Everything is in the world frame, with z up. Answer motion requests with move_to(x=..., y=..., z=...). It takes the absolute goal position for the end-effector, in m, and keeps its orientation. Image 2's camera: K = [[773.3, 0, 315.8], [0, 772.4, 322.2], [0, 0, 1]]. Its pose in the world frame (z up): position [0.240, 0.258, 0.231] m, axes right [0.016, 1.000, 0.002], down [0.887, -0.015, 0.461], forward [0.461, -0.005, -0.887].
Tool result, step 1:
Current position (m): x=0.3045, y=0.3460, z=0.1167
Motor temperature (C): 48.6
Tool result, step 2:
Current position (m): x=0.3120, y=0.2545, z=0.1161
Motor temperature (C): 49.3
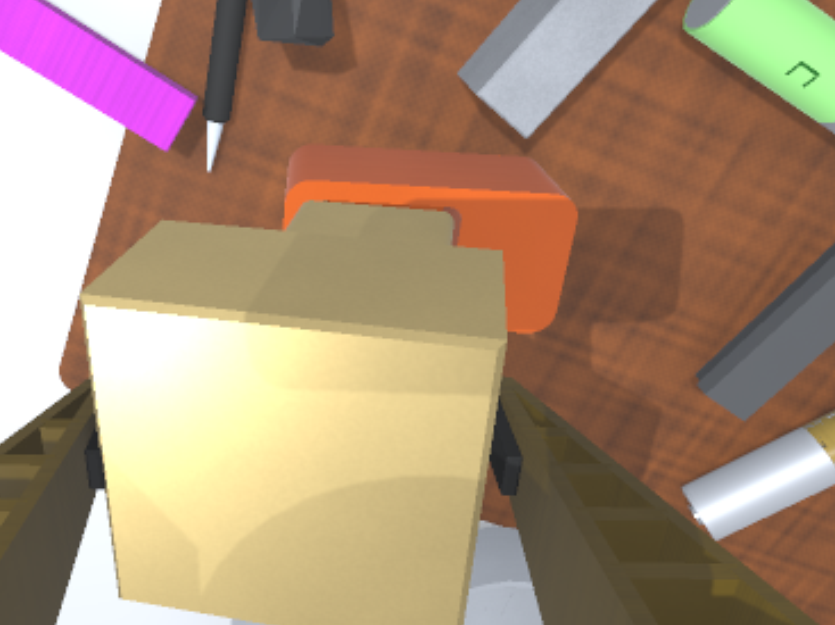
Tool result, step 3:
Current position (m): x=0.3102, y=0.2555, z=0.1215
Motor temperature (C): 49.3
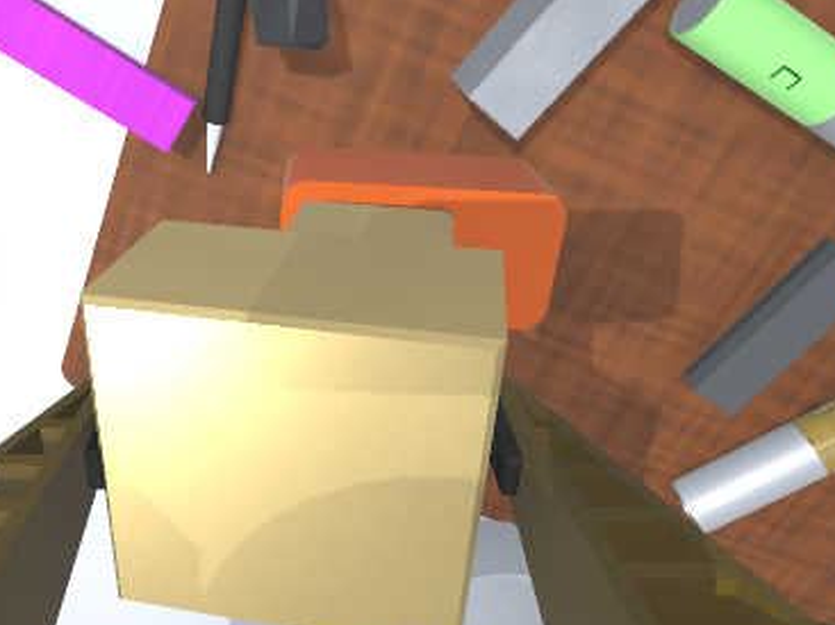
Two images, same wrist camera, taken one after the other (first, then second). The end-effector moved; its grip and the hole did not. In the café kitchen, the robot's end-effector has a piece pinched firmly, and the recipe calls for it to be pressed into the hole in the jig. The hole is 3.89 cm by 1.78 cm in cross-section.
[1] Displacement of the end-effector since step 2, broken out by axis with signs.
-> x=-0.0018, y=0.0010, z=0.0054
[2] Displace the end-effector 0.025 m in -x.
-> move_to(x=0.2852, y=0.2555, z=0.1215)
